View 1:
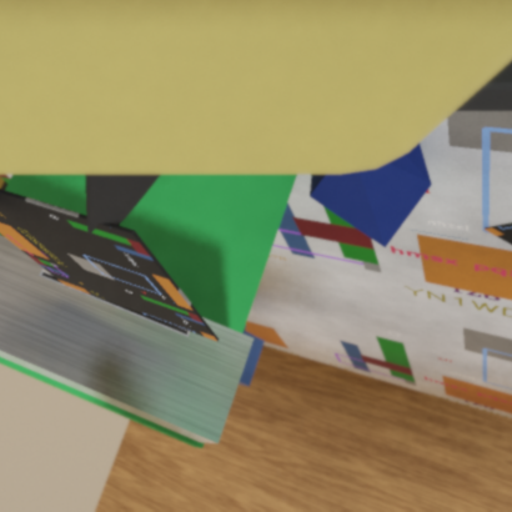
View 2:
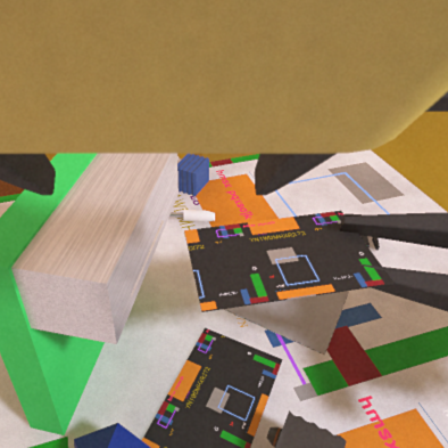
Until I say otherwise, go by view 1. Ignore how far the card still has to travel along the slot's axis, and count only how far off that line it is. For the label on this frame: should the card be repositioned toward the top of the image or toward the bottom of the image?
Top
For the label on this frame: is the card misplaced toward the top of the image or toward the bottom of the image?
Bottom
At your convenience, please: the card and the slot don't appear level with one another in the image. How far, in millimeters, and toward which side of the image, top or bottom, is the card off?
Toward the bottom, 6.9 mm
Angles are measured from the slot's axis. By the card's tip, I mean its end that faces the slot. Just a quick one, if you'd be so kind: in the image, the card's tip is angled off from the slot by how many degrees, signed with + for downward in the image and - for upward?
+6.4°
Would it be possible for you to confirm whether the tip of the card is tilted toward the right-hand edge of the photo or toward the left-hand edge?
It is tilted toward the right-hand edge.
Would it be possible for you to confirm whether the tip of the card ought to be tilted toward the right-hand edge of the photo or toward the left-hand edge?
It ought to be tilted toward the left-hand edge.
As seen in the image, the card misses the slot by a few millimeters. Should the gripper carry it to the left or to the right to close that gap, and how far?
To the left, 6.5 mm
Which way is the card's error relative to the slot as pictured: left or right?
Right
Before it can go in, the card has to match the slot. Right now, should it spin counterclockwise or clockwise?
counterclockwise
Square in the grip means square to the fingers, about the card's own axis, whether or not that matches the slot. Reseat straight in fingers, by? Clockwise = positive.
-25.3°
